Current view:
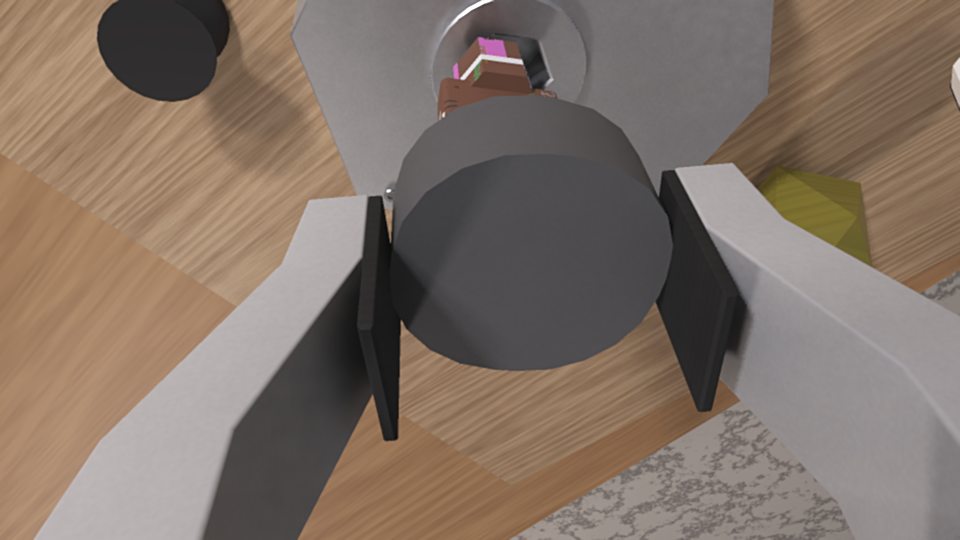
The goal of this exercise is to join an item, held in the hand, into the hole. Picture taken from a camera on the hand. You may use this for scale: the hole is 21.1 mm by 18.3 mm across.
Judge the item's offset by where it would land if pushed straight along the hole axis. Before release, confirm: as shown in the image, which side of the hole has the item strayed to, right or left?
Left

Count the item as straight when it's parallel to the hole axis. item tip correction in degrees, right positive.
-2

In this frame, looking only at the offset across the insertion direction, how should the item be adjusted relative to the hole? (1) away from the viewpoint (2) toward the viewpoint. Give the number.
1

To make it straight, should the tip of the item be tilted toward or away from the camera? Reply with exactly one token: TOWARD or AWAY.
TOWARD

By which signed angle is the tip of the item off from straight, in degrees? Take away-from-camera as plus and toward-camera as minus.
+2°

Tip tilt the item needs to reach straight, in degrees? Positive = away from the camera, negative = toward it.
-2°
